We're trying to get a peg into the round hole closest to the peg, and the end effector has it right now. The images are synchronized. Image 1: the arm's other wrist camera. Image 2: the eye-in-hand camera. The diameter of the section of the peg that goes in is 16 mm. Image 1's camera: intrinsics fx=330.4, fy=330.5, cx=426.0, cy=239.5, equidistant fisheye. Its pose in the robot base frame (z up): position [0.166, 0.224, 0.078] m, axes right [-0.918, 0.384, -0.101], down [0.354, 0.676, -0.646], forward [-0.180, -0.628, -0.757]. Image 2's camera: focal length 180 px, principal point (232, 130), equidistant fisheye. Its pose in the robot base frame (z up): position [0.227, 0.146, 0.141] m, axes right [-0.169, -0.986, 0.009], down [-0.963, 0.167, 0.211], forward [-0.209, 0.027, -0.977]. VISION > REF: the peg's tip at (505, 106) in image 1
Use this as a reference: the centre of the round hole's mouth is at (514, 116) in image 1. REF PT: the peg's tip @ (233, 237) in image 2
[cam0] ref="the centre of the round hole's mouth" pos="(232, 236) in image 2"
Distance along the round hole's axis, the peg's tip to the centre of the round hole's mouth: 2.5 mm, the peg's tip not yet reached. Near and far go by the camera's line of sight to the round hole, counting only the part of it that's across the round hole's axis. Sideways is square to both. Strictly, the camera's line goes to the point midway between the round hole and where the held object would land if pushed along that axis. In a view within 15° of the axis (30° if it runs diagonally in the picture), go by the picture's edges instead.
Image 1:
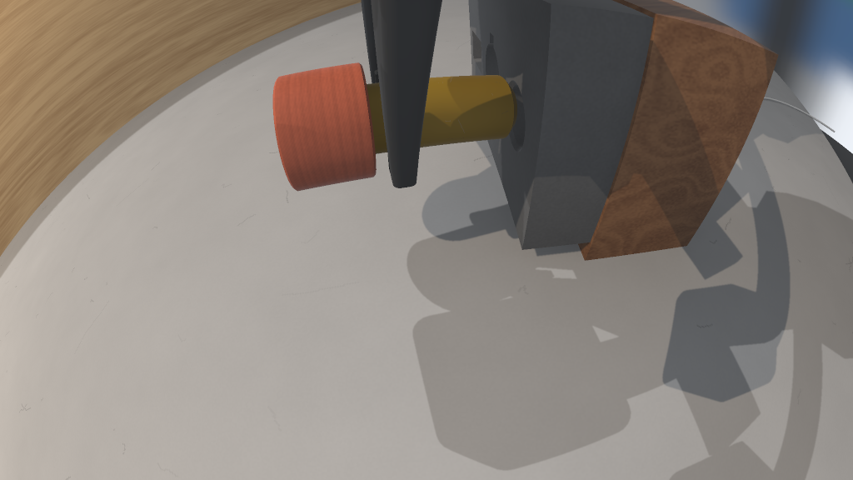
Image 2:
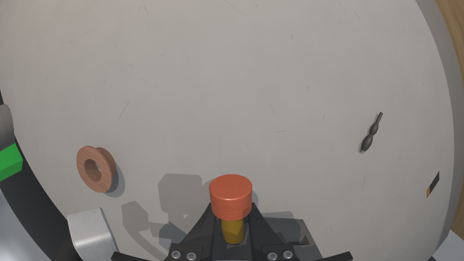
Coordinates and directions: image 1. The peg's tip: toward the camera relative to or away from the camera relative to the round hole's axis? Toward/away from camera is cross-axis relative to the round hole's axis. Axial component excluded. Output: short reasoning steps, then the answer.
Image 1: tip at (505, 106), round hole at (514, 116)
Image 2: tip at (233, 237), round hole at (232, 236)
Let g be the gap along the axis, d the offset away from image 1's camera, and s the offset downward in image 1
s ≈ -2.5 mm
In image 1 it looks 2.1 mm out along the axis: 0.97 g + 0.25 d = 2.1
In image 2 it looks 0.5 mm across the axis (right is positive): 0.77 d - 0.64 s = 0.5
Solving: g = 2.5 mm, d = -1.4 mm
Final answer: Toward
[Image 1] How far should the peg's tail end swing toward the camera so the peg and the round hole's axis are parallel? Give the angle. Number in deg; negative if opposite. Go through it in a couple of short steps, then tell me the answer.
If it were straight, the peg would be seen about 77° from end-on
It's seen about 63° from end-on
Its tail end leans 77 - 63 = 14° toward the camera, so its tip points away from the camera
Final answer: -14
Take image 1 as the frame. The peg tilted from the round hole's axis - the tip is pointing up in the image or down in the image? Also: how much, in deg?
0 deg
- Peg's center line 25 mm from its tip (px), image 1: (405, 114)
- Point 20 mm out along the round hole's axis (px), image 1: (436, 121)
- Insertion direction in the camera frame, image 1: [0.99, -0.10, -0.05]
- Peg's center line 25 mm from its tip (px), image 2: (232, 216)
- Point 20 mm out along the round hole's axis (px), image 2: (237, 218)
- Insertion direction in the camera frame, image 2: [-0.18, 0.96, 0.21]
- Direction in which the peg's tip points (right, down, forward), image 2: [0.04, 0.94, 0.33]
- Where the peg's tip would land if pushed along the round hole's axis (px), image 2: (232, 239)
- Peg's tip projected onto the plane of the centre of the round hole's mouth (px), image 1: (515, 106)
